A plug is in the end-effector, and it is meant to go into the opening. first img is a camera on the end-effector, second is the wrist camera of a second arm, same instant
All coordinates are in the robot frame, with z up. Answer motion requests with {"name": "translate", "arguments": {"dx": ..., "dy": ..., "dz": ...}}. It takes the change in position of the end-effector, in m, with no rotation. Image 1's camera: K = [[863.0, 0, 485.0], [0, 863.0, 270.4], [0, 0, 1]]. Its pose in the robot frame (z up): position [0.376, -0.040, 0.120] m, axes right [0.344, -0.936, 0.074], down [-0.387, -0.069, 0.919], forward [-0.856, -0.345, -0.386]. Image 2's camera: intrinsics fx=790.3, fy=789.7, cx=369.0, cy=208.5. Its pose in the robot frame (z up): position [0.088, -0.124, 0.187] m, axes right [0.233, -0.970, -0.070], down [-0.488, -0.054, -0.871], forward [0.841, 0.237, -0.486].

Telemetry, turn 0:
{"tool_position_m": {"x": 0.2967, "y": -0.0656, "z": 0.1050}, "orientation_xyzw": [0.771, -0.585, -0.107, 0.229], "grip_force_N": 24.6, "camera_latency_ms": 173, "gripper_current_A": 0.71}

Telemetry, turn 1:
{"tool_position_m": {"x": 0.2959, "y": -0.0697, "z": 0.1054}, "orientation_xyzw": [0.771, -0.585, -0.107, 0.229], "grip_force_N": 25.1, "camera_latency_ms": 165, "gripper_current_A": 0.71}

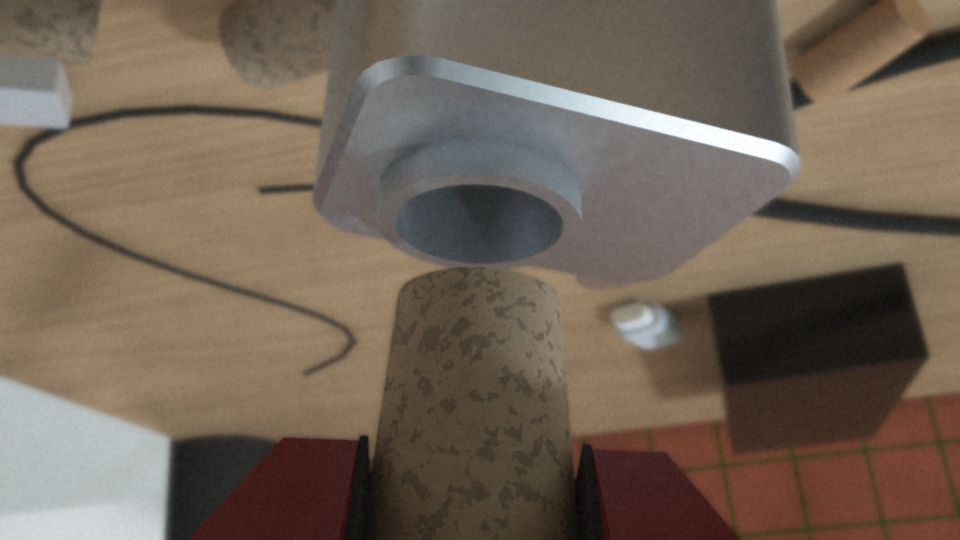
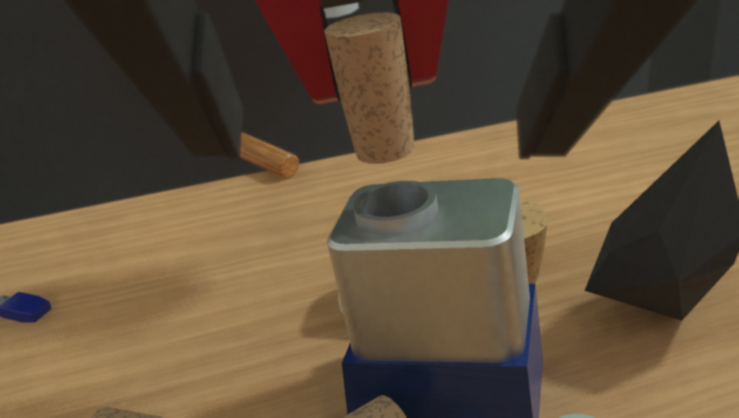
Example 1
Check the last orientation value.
[0.771, -0.585, -0.107, 0.229]
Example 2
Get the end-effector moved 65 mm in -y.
{"name": "translate", "arguments": {"dx": 0.0000, "dy": -0.0650, "dz": 0.0000}}
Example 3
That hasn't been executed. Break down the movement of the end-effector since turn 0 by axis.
{"x": -0.0008, "y": -0.0041, "z": 0.0004}
